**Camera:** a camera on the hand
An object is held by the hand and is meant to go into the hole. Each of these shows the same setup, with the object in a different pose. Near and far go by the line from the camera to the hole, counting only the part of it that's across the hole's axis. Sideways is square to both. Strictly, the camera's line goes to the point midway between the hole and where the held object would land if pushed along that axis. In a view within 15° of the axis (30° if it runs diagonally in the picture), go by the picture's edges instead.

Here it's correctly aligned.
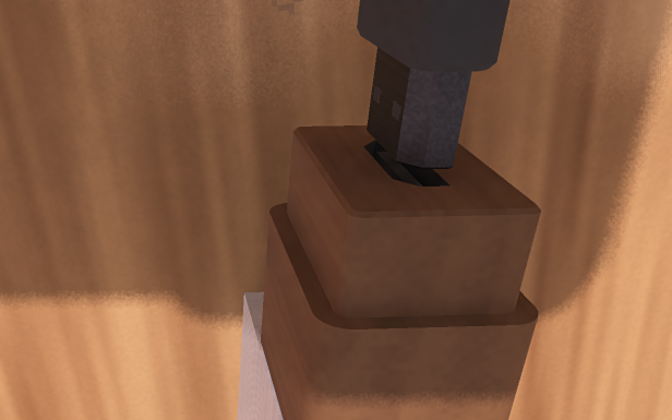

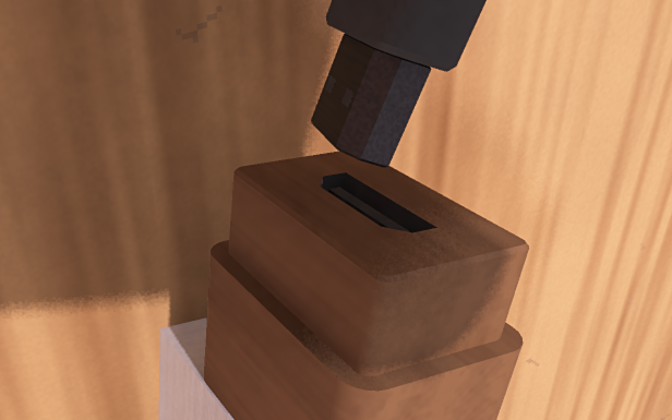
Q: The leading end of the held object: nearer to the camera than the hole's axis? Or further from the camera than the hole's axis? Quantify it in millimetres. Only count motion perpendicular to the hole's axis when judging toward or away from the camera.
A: further, 1.0 mm

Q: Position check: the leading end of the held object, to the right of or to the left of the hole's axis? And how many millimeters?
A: left, 3.3 mm

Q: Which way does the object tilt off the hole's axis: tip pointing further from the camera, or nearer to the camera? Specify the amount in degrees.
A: nearer, 10.0°

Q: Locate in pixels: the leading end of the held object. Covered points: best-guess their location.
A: (342, 141)

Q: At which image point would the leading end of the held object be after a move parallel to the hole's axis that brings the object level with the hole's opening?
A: (335, 193)

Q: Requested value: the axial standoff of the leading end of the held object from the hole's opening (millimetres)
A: 5.3 mm

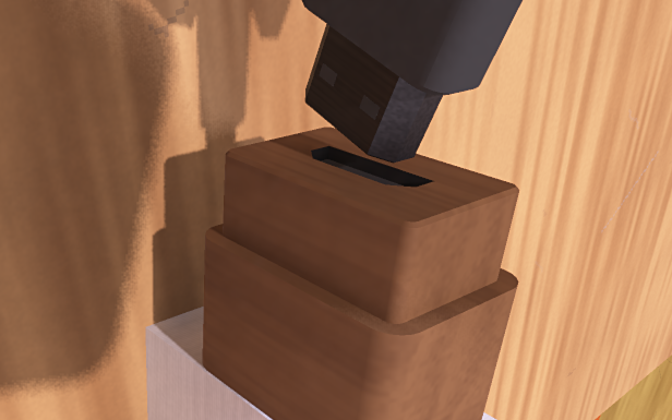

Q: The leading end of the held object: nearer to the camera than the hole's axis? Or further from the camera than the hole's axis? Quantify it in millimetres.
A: further, 1.0 mm

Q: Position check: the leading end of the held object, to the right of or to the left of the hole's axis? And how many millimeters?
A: left, 1.8 mm

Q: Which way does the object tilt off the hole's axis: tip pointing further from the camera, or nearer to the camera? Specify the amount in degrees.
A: further, 13.1°

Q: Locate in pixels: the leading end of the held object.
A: (350, 125)

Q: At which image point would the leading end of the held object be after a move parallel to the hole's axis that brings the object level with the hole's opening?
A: (346, 162)

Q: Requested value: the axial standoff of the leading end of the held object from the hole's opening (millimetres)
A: 3.9 mm

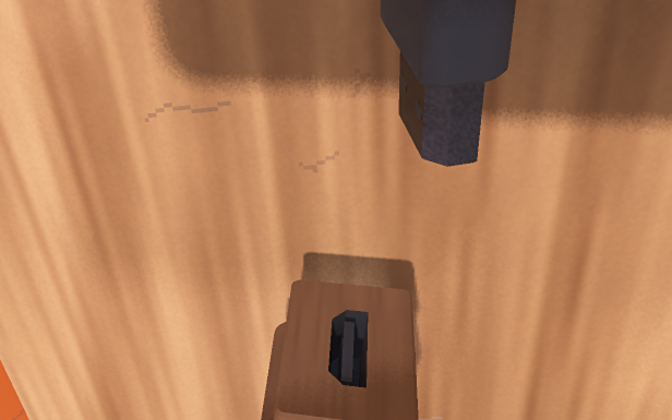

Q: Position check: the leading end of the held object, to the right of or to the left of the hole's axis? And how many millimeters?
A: right, 4.8 mm

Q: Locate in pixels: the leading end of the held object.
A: (432, 133)

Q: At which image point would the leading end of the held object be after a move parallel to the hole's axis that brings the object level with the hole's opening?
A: (386, 350)

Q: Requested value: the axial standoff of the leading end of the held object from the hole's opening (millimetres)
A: 30.4 mm

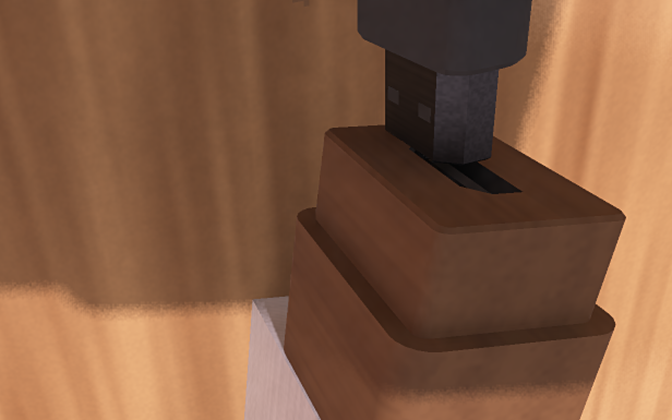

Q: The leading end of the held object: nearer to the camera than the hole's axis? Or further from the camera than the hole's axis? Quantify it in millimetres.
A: further, 4.4 mm

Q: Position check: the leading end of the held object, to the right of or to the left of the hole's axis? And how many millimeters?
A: left, 2.9 mm

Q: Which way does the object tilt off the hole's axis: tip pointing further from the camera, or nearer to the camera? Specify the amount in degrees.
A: further, 4.5°

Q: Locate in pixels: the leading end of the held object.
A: (428, 141)

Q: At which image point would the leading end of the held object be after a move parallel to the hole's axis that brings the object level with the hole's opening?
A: (427, 146)

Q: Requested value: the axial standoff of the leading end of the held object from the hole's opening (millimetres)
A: 0.5 mm

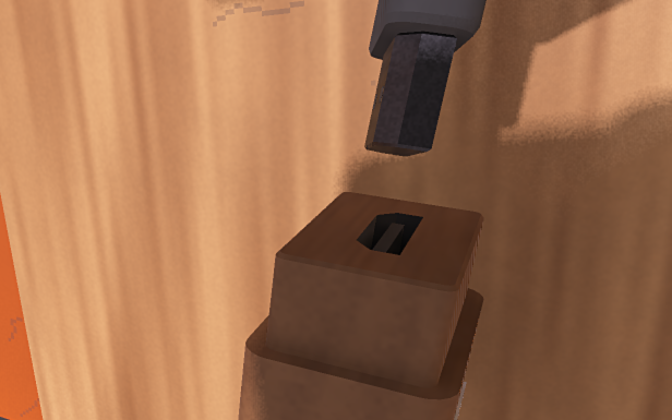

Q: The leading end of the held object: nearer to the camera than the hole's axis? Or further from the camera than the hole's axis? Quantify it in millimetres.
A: nearer, 7.1 mm

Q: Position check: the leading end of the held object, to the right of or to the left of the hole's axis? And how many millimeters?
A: left, 1.0 mm

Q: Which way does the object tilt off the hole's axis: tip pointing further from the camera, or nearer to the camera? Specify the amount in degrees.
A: nearer, 14.4°

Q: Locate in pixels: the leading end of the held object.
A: (392, 151)

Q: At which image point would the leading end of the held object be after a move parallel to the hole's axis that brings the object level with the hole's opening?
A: (375, 251)

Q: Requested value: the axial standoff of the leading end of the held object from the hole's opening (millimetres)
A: 9.6 mm

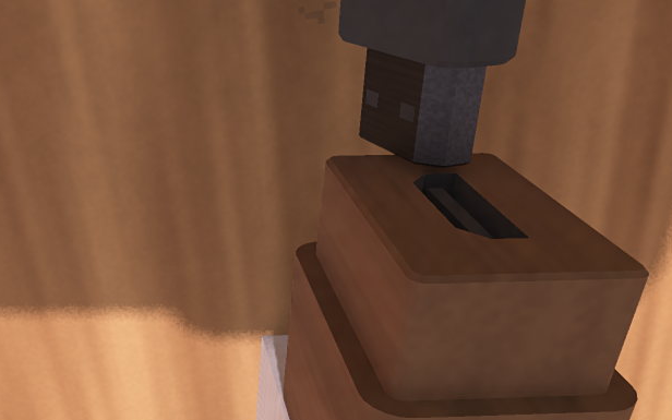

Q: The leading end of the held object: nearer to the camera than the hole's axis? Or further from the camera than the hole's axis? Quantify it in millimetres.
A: further, 12.3 mm

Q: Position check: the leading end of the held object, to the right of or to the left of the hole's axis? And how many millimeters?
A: left, 5.5 mm

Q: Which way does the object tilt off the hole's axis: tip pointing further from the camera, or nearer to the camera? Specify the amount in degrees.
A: nearer, 1.0°

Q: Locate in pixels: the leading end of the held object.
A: (404, 147)

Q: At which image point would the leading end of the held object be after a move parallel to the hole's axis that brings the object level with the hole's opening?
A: (404, 151)

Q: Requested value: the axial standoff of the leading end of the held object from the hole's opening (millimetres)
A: 0.4 mm

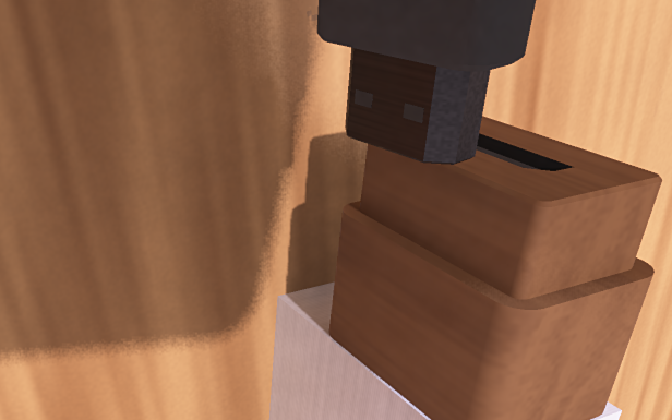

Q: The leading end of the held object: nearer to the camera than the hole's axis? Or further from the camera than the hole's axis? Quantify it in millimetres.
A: nearer, 11.4 mm

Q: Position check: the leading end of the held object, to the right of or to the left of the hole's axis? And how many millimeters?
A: left, 10.1 mm

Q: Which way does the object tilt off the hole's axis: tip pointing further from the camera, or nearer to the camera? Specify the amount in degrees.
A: further, 1.7°

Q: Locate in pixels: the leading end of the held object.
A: (399, 145)

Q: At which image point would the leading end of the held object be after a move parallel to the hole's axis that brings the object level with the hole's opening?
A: (394, 175)

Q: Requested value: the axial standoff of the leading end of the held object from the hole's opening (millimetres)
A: 3.1 mm
